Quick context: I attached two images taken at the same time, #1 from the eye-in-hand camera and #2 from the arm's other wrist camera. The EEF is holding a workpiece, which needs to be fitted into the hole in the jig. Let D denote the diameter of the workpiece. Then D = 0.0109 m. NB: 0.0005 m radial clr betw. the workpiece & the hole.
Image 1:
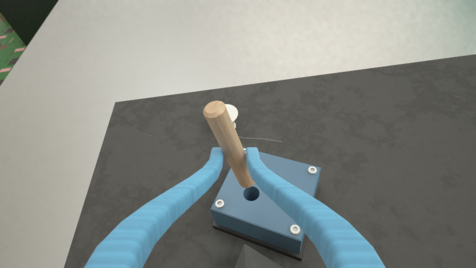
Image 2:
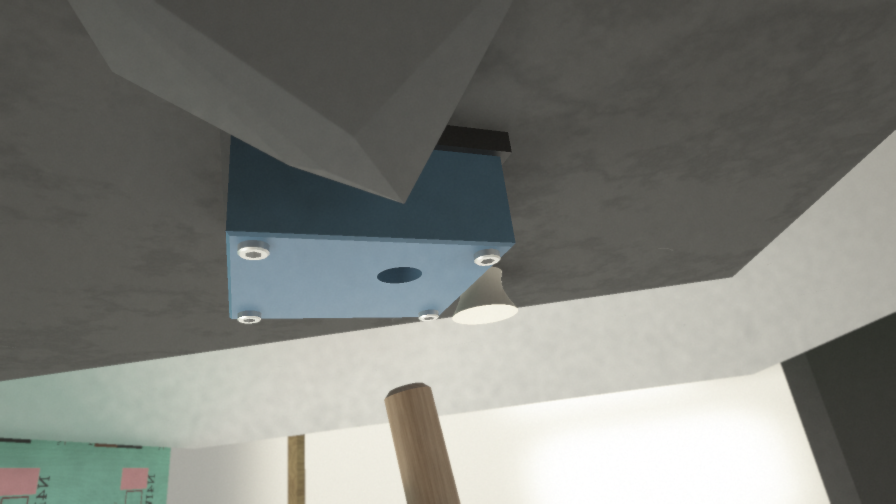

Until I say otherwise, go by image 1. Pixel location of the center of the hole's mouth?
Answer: (251, 193)
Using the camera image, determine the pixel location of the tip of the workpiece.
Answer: (247, 181)
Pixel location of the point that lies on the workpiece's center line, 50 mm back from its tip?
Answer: (224, 130)
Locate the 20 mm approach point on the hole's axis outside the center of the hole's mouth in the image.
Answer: (249, 179)
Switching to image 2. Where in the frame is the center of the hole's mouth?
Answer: (399, 275)
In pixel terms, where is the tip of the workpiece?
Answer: (406, 387)
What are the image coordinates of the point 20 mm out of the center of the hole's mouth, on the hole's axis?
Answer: (405, 351)
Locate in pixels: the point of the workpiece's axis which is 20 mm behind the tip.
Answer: (428, 480)
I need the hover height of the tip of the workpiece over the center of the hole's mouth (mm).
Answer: 30.0 mm
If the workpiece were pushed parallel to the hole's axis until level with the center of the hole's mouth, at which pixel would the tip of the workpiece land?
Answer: (396, 264)
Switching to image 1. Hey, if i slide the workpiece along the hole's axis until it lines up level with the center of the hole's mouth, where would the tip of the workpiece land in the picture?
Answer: (251, 203)
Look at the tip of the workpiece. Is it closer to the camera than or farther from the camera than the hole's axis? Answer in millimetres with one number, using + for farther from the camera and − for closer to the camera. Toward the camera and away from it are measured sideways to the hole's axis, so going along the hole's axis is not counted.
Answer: -7.7
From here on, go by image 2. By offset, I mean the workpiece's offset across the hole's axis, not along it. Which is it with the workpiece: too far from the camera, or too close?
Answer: Too close to the camera, 7.8 mm.
